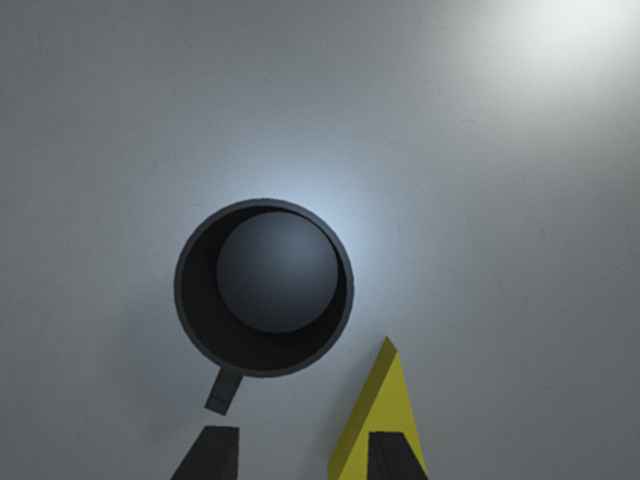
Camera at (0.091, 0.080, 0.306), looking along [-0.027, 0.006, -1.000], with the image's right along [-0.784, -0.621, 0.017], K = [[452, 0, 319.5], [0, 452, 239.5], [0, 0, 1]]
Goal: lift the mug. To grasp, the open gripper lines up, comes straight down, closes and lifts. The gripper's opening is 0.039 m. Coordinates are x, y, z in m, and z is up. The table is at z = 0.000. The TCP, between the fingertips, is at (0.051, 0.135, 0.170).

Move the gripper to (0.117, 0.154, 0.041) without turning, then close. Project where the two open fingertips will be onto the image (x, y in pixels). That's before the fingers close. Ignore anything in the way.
(165, 300) and (232, 303)

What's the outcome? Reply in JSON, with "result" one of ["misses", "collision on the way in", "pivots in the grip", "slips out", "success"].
{"result": "success"}
